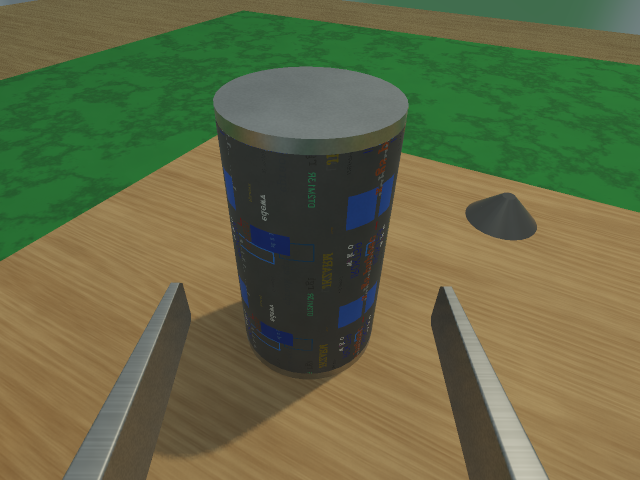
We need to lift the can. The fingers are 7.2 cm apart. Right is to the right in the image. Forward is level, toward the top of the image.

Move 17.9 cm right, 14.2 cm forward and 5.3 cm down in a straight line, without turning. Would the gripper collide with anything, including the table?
Yes.
